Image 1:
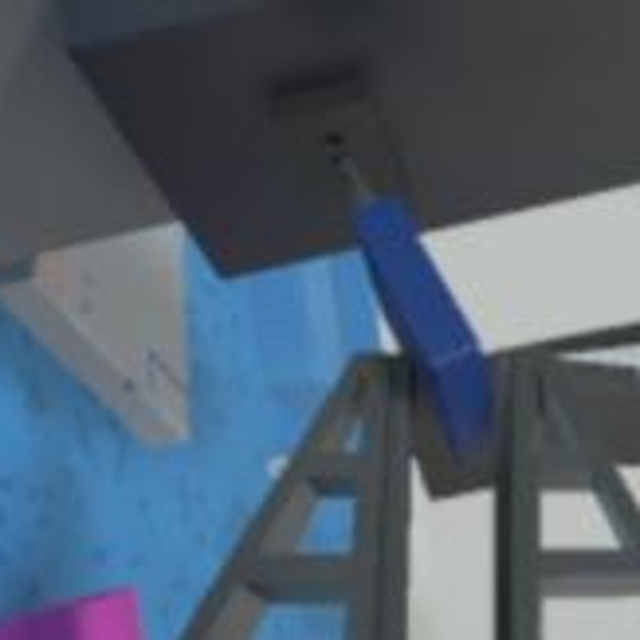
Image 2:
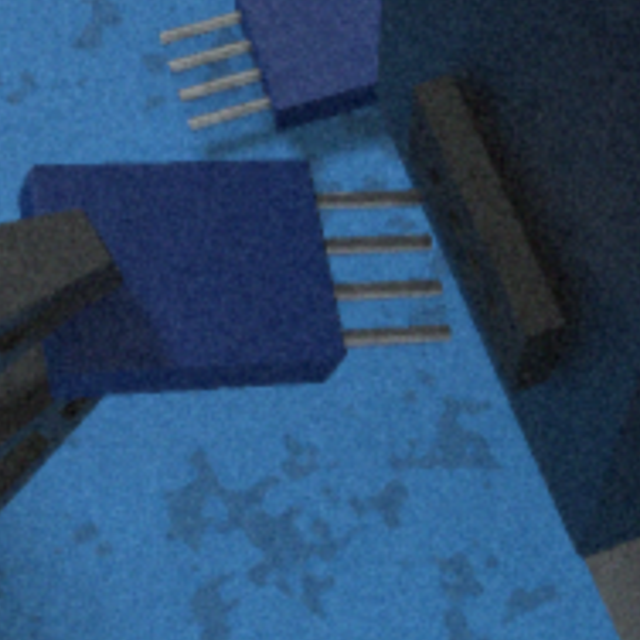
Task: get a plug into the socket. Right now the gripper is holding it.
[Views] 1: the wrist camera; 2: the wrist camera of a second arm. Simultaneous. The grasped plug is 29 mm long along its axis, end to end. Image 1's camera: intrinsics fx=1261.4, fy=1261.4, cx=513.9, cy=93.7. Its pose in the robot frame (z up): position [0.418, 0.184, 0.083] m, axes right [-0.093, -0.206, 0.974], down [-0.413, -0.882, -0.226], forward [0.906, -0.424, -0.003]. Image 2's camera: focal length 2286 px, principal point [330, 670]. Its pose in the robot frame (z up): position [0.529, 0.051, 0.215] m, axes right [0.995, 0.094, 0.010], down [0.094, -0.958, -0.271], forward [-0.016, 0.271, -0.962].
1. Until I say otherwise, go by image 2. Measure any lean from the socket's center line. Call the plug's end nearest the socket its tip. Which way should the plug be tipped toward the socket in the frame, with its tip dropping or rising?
rising

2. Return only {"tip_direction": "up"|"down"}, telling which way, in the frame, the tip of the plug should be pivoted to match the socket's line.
{"tip_direction": "up"}

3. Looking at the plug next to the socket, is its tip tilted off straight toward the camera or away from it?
Its tip is tilted off away from the camera.

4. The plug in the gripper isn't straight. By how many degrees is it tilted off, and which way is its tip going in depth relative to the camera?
12°, tip away from the camera

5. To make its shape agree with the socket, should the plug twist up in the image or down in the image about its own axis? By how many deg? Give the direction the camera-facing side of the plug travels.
Up, 4°

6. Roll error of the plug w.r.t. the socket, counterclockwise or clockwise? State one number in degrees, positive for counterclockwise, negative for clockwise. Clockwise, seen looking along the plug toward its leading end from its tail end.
-4

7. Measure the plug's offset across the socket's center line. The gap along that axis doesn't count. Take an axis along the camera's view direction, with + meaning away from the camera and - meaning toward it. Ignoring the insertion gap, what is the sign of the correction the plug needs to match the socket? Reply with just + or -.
+

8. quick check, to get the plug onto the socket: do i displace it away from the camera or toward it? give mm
away from the camera, 0.8 mm
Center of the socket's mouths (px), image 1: [345, 171]
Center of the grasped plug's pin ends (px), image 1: [355, 198]
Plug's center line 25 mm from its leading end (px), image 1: [452, 374]
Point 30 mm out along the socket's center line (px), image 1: [378, 447]
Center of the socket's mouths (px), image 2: [464, 242]
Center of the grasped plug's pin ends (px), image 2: [433, 265]
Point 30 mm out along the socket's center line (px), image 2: [73, 383]
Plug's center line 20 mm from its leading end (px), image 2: [166, 277]
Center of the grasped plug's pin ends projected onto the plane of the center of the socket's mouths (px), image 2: [470, 252]
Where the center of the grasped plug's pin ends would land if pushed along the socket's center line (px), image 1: [352, 175]
